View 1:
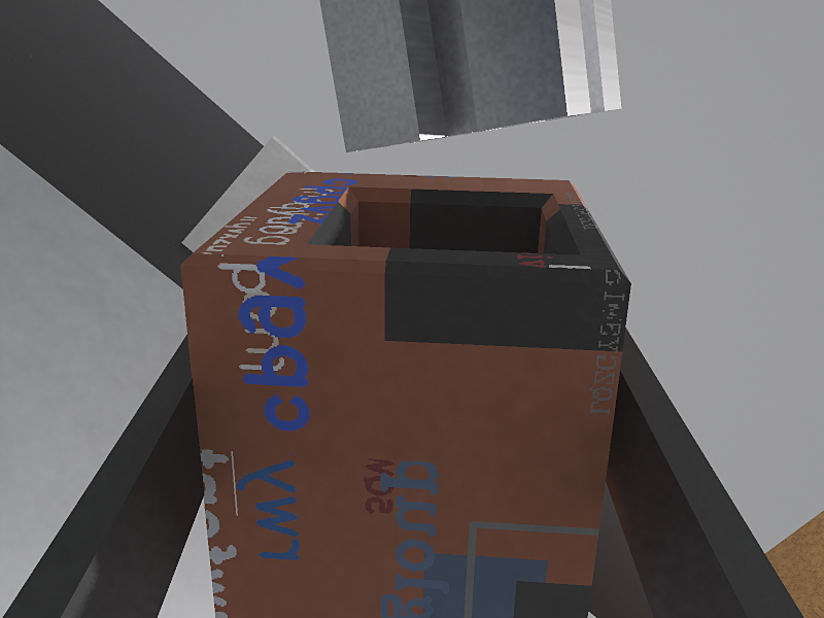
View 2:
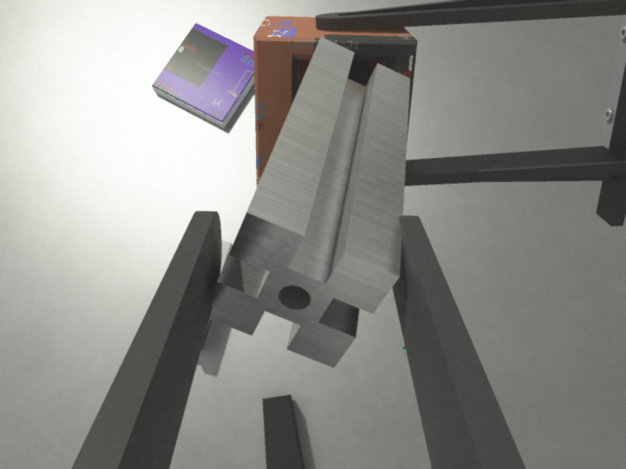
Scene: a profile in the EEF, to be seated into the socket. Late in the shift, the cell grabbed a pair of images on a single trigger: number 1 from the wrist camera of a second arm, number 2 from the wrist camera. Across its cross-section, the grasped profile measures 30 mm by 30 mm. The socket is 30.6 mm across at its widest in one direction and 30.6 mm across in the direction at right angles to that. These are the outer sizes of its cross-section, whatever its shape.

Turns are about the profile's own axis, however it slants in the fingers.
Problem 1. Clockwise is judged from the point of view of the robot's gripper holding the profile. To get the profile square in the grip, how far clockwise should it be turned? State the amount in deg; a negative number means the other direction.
-21
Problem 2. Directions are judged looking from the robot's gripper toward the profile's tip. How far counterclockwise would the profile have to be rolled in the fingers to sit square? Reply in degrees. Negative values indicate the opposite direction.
21
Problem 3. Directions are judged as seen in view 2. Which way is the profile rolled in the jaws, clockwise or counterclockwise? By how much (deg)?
clockwise, 21°
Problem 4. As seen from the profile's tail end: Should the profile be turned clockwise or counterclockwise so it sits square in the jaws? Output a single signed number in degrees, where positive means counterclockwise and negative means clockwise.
21
